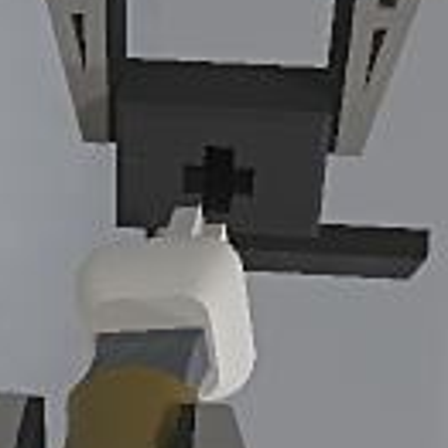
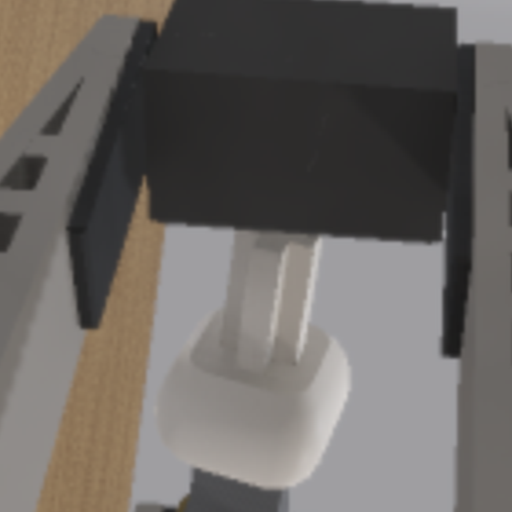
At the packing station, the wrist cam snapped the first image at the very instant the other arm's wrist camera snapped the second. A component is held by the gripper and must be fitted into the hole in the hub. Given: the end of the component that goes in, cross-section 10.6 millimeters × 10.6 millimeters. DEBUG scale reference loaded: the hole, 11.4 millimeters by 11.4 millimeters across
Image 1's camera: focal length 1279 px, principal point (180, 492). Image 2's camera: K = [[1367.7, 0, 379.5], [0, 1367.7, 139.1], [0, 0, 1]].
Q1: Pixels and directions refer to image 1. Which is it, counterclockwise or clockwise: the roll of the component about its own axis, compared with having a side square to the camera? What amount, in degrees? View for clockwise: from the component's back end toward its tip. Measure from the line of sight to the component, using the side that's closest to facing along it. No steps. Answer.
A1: Counterclockwise, 26.0 deg
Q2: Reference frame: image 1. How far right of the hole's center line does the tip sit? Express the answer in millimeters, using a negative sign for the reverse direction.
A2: -3.1
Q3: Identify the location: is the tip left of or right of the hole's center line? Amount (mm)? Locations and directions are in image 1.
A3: Left, 3.1 mm
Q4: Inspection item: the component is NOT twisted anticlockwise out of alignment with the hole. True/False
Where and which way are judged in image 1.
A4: False
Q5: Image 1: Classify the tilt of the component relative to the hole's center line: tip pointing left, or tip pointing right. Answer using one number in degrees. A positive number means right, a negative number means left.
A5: 6.2
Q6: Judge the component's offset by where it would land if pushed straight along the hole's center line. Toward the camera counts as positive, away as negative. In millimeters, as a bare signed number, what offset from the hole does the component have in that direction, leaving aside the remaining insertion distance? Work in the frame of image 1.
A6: -5.2
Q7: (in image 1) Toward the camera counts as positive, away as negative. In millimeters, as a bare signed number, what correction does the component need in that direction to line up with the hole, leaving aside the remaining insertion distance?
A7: 5.2
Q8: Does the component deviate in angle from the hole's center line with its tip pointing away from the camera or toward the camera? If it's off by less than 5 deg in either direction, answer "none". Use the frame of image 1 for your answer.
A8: none
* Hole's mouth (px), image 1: (217, 180)
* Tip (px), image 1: (193, 237)
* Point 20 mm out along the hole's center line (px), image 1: (213, 238)
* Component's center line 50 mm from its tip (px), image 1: (134, 407)
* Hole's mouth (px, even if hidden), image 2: (302, 186)
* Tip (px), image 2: (279, 230)
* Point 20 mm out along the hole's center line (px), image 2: (298, 318)
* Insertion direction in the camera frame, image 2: [0.05, -0.86, -0.50]
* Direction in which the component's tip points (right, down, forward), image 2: [0.16, -0.87, -0.47]
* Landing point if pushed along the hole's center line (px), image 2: (281, 163)
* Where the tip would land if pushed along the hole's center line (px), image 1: (196, 208)
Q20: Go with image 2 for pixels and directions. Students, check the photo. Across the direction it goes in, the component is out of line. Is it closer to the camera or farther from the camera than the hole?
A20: Farther
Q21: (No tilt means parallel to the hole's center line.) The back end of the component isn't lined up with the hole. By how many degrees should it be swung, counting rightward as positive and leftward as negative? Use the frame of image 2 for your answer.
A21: +6.3°
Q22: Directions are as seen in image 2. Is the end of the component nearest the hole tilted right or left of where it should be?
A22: right
